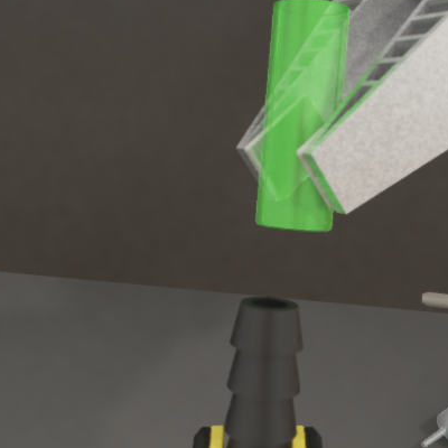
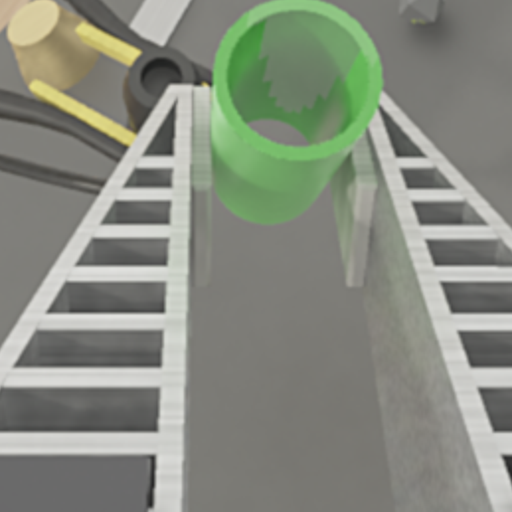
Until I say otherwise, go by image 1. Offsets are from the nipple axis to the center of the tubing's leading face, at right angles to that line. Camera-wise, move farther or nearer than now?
Nearer

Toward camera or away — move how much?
21.0 mm toward the camera.

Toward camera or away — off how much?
21.0 mm away from the camera.

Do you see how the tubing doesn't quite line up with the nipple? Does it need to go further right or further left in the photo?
It needs to go further left.

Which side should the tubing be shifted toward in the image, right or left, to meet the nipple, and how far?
Left, 3.3 mm
